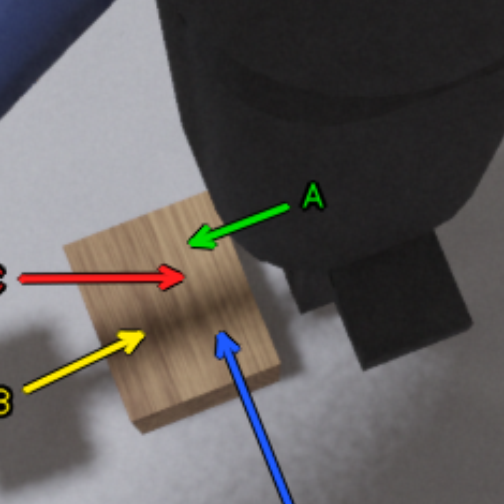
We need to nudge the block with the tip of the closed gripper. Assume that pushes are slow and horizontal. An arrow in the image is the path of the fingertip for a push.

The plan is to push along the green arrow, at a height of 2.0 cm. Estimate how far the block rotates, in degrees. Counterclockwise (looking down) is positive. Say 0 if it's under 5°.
12
